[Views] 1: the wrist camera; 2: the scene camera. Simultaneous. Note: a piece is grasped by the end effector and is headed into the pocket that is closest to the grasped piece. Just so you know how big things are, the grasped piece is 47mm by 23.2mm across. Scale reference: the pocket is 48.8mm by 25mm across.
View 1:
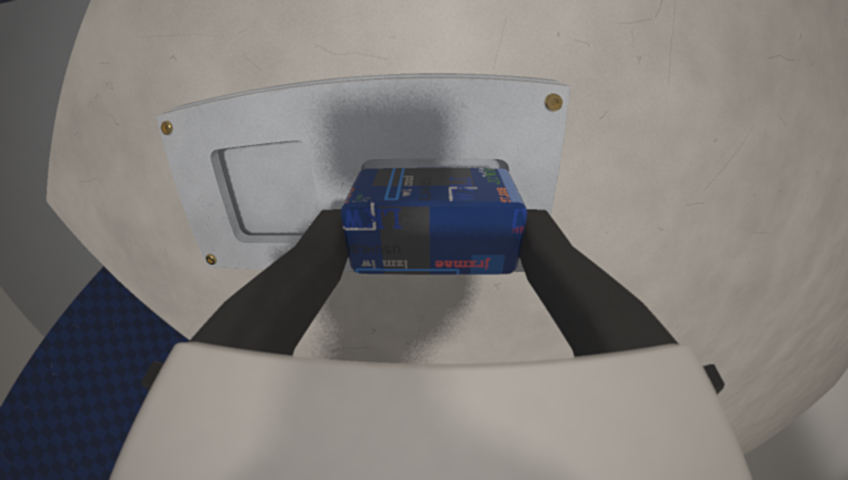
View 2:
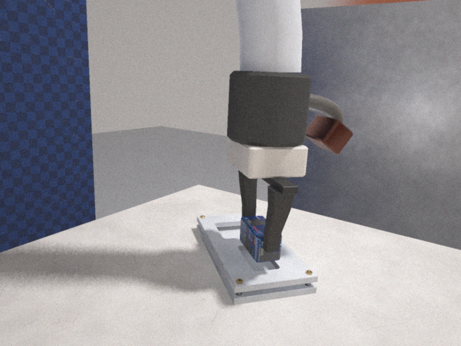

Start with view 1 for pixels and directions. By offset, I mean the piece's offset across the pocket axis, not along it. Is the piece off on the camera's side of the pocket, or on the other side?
the camera's side
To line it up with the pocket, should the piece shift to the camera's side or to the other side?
the other side
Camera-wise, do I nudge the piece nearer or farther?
farther
